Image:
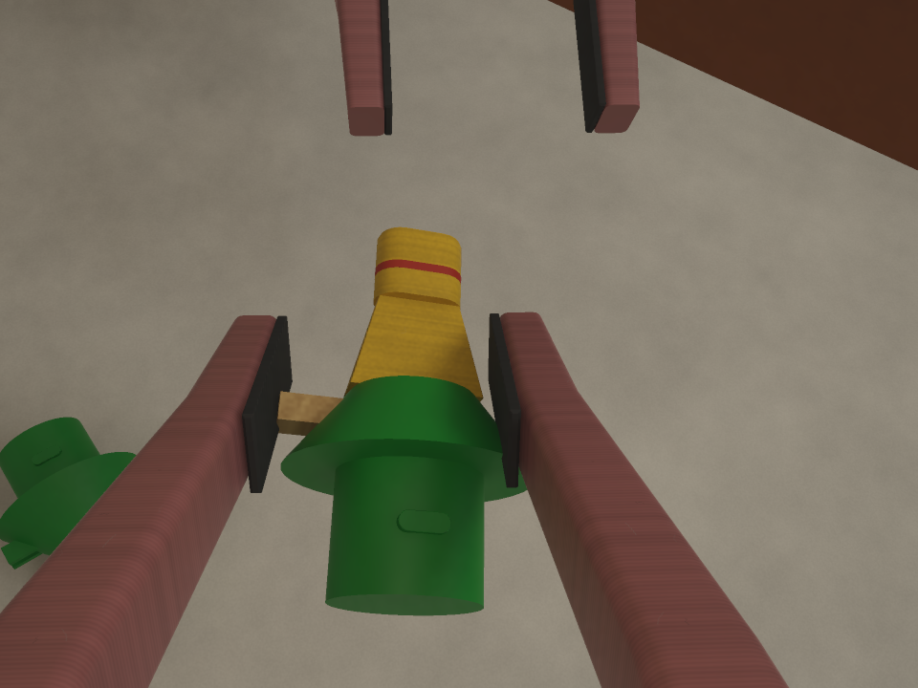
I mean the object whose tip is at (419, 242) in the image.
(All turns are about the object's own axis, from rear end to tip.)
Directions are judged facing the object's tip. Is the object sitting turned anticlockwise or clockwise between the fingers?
Anticlockwise
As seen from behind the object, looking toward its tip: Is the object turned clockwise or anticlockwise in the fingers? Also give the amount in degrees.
Clockwise, 14°
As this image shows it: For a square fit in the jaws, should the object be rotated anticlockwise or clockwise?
Anticlockwise
